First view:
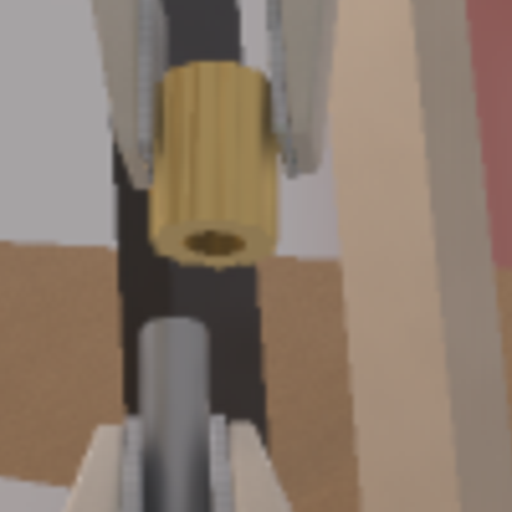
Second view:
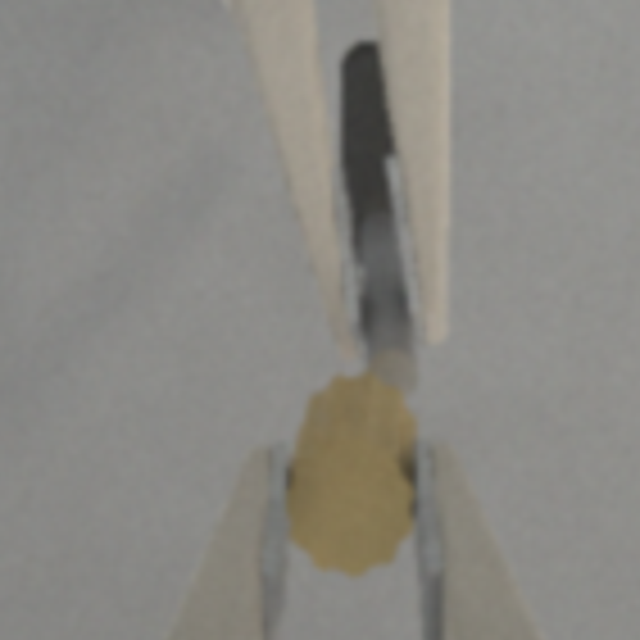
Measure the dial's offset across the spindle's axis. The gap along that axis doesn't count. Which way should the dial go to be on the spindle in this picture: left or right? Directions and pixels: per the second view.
right

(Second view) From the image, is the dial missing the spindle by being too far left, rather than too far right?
Yes

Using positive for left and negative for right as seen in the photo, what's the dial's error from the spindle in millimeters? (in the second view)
+5 mm

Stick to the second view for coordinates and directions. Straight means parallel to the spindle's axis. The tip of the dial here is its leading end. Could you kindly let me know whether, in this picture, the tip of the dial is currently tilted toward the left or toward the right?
The tip is tilted toward the right.

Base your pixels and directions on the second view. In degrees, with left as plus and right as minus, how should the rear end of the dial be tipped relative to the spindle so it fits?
-3.8°

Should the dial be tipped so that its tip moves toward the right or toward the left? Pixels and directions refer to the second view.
Its tip should move toward the left.

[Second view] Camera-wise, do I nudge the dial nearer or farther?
nearer

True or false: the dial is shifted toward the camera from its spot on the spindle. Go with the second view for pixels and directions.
False

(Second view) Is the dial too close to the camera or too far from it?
Too far

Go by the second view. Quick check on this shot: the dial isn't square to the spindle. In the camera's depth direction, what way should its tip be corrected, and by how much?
Toward the camera, 4.9°
